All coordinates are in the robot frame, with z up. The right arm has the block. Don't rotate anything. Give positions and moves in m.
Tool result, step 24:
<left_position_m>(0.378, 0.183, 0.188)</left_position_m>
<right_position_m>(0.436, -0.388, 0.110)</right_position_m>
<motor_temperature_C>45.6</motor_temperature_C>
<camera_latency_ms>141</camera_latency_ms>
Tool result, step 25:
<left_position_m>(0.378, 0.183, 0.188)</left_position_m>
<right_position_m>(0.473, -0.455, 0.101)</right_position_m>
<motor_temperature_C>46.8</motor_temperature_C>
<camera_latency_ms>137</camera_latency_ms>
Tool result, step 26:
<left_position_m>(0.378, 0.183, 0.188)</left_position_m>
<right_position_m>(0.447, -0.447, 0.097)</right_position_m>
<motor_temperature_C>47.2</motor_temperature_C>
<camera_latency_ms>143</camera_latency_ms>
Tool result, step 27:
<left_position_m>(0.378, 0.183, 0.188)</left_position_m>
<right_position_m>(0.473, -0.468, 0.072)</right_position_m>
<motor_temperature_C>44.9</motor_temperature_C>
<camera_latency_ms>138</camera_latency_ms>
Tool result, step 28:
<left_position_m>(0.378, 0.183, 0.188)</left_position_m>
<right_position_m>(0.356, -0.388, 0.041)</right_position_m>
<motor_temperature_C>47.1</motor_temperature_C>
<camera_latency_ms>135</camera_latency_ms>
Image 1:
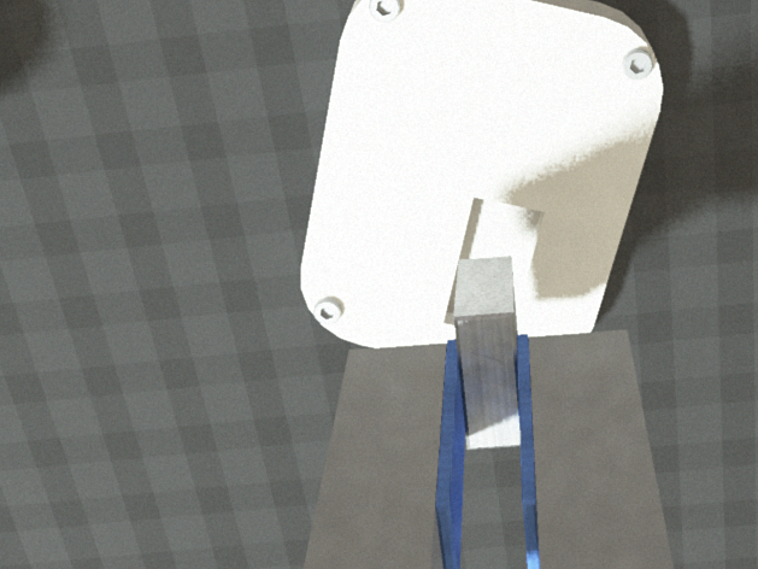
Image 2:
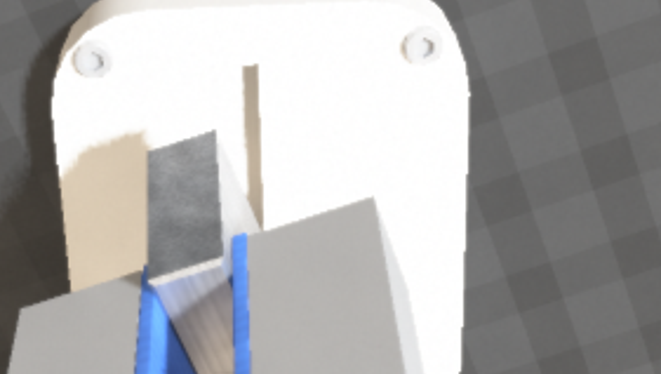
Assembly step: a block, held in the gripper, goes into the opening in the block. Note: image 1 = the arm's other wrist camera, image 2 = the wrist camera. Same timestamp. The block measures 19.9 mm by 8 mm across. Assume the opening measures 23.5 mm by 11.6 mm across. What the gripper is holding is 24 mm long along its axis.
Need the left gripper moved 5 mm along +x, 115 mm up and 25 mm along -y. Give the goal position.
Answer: (0.383, 0.158, 0.303)

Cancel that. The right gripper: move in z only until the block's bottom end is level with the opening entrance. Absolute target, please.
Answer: (0.356, -0.388, 0.026)

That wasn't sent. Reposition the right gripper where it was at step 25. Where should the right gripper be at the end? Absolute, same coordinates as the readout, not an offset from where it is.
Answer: (0.473, -0.455, 0.101)
